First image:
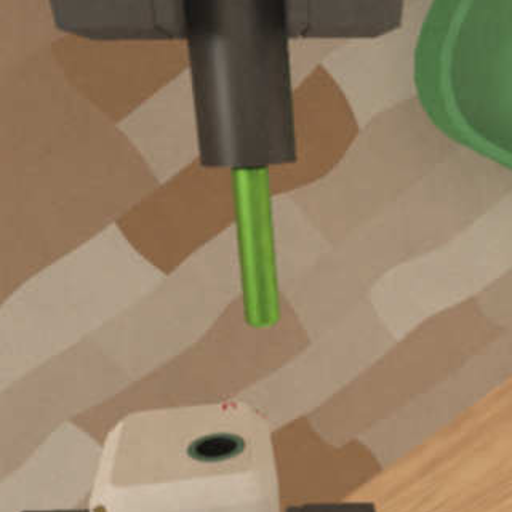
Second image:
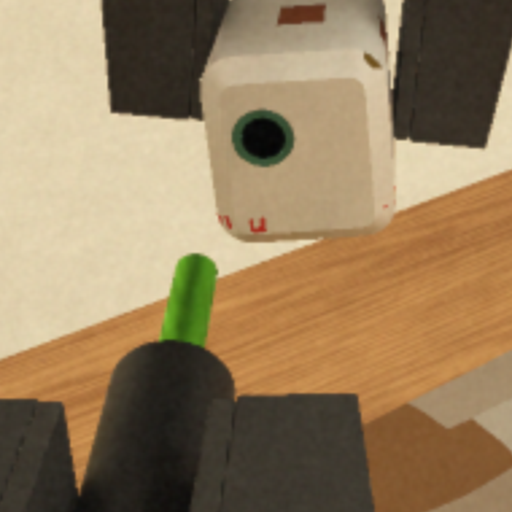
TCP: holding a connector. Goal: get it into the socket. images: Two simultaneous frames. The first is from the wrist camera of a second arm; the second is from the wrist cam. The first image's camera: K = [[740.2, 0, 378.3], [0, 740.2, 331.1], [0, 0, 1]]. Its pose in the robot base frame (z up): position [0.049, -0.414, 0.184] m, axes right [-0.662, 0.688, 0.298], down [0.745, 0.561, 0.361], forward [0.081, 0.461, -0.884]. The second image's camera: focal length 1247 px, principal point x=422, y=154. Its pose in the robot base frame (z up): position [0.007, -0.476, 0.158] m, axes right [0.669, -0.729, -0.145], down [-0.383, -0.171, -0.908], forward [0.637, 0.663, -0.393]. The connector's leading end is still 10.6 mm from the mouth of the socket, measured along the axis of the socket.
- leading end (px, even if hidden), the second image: x=197, y=267
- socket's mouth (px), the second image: x=263, y=138
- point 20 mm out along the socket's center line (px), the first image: x=197, y=267

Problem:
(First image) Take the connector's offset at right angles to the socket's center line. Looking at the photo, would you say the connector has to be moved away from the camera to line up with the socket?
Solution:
No

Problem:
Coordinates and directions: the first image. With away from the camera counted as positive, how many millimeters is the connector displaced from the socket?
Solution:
8.3 mm
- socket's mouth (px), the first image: x=216, y=447
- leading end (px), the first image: x=263, y=324

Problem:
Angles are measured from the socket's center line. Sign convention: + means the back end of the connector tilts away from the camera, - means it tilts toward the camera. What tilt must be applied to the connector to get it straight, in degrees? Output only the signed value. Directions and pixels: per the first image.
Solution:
-4

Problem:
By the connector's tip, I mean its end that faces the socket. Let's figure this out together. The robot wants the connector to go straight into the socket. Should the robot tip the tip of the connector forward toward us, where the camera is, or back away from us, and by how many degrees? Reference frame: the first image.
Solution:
Back away from us, 4 degrees.

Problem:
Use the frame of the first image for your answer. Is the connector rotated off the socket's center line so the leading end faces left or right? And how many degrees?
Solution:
1 degree right
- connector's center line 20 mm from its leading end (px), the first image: x=247, y=143
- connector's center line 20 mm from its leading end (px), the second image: x=169, y=405
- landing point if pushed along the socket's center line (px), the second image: x=210, y=215
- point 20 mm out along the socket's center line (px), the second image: x=243, y=234
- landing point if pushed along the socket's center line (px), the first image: x=269, y=407

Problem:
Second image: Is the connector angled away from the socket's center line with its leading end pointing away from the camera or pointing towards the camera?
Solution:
towards

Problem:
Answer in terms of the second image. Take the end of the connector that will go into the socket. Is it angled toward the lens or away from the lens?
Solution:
Toward the lens

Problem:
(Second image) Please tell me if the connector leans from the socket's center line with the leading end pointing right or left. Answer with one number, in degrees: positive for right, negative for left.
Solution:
-2

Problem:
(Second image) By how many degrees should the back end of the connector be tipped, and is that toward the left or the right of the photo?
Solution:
2°, toward the left.
